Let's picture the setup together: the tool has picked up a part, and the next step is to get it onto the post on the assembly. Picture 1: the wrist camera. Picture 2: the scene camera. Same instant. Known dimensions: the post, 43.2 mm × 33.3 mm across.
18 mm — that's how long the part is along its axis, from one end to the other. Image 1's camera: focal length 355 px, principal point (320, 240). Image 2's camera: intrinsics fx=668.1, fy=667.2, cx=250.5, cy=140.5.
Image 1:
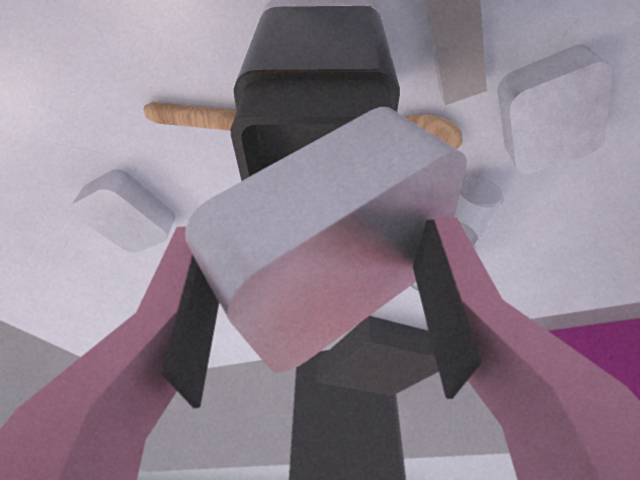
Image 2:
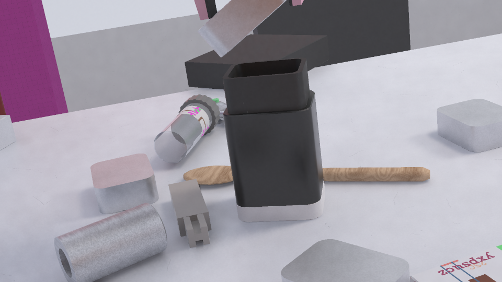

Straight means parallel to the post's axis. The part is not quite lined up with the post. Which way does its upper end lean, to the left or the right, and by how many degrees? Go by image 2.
To the left, 34°

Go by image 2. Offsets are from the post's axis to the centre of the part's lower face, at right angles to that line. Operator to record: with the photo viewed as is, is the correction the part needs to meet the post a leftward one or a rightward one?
Rightward

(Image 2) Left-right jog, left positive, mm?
-1 mm

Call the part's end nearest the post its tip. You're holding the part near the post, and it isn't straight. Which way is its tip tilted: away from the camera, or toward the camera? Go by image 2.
toward

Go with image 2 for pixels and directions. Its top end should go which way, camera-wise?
Toward the camera.

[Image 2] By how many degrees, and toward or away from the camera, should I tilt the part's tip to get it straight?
7 degrees, away from the camera.

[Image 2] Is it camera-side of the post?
Yes.

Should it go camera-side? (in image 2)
No.

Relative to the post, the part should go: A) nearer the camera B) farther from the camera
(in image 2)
B
